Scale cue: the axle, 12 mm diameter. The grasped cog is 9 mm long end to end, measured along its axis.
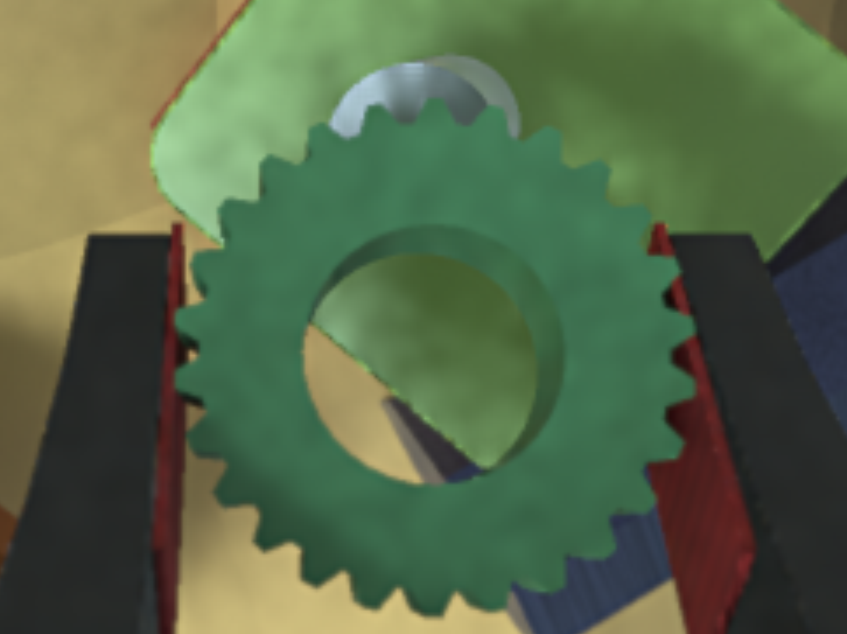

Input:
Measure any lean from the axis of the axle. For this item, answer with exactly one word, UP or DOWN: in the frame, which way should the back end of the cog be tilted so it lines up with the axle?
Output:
DOWN

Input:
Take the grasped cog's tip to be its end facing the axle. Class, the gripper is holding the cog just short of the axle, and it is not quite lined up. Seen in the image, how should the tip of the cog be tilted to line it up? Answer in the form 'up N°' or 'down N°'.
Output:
up 19°

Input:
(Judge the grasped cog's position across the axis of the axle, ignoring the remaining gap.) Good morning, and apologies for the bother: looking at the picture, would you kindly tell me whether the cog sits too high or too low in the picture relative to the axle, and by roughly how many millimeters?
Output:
Too low, by 11.4 mm

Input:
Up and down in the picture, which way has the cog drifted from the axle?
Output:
Down

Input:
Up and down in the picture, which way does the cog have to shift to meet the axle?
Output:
Up

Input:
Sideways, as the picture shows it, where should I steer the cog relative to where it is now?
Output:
Further left

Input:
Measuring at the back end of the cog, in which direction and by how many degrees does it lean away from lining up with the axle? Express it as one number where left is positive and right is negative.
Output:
-11°
